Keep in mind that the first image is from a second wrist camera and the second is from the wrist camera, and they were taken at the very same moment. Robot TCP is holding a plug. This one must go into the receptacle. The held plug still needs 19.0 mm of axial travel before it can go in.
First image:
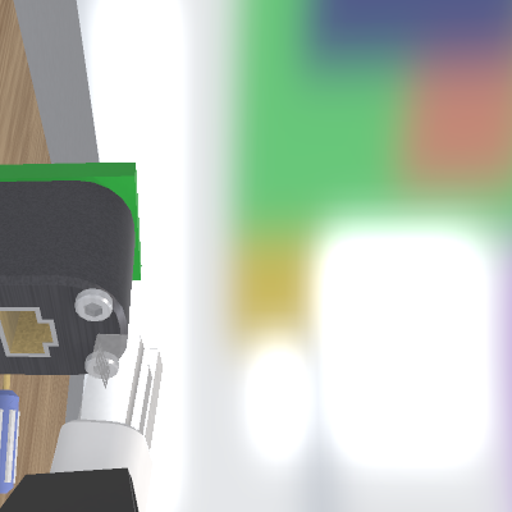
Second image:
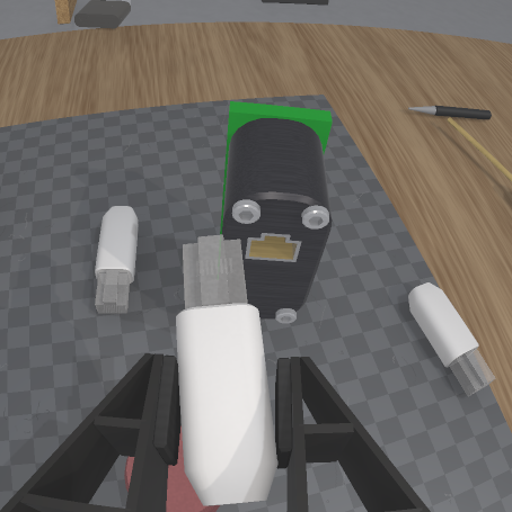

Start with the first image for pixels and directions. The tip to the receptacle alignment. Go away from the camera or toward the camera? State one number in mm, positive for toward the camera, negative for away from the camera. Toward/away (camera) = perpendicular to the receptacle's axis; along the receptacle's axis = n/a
-20.3
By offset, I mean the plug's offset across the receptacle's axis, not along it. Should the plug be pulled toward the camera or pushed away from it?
pushed
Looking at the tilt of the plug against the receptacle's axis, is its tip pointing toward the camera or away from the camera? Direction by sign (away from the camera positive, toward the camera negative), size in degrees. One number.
-9.3
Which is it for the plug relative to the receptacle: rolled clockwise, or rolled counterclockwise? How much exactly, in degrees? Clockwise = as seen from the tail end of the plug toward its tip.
counterclockwise, 5.9°
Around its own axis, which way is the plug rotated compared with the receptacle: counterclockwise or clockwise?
counterclockwise
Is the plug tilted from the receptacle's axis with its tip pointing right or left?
right
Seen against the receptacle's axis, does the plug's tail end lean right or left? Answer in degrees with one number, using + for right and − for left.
-4.5
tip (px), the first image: [126, 355]
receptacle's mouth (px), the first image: [22, 333]
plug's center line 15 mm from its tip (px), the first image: [108, 444]
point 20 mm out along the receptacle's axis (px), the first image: [2, 417]
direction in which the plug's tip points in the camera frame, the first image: [0.16, -0.82, 0.56]
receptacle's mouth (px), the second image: [272, 250]
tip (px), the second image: [212, 249]
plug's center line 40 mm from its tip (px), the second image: [229, 447]
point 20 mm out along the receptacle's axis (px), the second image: [273, 314]
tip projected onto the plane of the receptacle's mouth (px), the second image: [218, 185]
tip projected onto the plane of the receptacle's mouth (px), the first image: [132, 272]
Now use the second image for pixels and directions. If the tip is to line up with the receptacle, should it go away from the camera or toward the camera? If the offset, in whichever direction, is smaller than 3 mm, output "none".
away
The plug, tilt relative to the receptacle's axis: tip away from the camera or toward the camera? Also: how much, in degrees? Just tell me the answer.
toward, 7.1°
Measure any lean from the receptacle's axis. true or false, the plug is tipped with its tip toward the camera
true
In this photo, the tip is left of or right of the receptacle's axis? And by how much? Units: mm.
left, 14.0 mm
